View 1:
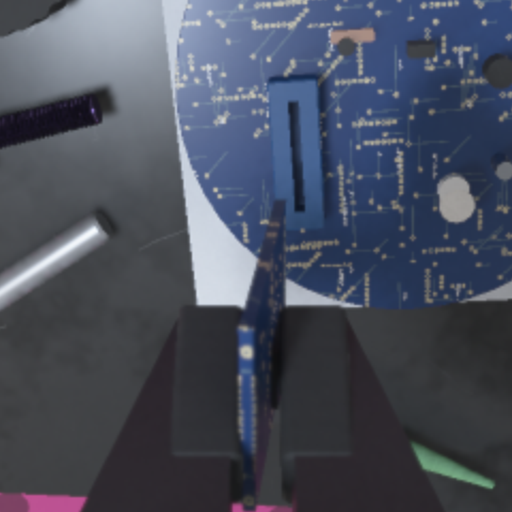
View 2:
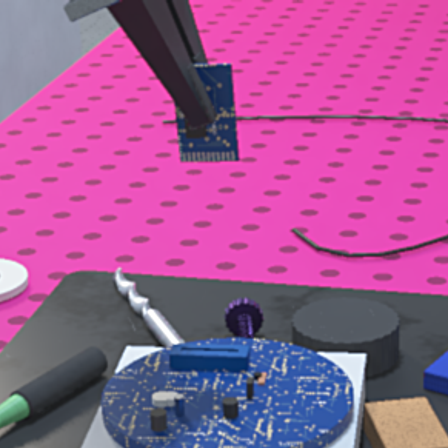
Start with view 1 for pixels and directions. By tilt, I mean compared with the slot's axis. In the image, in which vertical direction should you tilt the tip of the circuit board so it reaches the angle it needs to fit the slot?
Down

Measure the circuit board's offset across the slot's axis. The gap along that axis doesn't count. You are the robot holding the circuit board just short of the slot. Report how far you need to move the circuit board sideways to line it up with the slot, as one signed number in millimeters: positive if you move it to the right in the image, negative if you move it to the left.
+0.9 mm

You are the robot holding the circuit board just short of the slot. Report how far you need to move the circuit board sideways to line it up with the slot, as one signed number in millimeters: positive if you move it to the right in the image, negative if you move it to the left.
+0.9 mm

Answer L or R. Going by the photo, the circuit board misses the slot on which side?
L

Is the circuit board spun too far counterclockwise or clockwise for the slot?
Clockwise

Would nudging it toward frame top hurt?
Yes

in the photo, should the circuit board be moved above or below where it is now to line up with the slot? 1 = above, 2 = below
2

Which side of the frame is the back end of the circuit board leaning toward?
Left

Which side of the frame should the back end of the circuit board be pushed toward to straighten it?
Right
